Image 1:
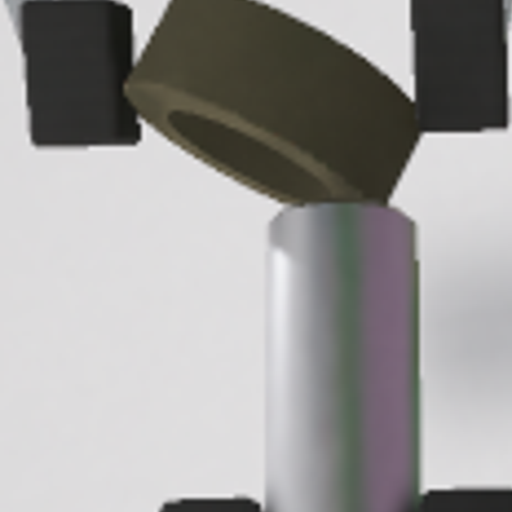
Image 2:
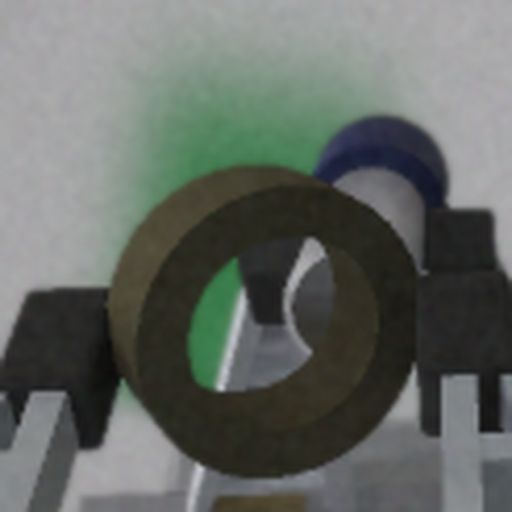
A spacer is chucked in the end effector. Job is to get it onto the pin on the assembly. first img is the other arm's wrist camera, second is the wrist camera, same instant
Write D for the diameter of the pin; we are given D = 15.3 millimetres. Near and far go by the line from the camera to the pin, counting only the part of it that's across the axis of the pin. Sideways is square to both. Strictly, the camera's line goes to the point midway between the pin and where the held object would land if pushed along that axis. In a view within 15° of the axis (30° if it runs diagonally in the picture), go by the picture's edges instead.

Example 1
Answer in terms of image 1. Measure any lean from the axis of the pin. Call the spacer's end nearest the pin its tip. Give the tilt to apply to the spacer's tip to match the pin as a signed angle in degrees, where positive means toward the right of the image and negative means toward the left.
+26°
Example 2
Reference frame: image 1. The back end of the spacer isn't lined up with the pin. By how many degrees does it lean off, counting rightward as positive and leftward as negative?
+26°
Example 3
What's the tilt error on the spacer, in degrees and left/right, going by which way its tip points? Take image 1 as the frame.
26° left
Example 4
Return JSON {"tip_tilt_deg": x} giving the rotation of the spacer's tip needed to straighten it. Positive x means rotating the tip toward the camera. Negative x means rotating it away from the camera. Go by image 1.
{"tip_tilt_deg": 8}
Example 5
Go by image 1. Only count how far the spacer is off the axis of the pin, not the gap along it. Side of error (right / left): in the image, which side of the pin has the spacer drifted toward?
Left
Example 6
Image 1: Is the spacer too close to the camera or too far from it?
Too far
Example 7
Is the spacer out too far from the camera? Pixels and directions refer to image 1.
Yes
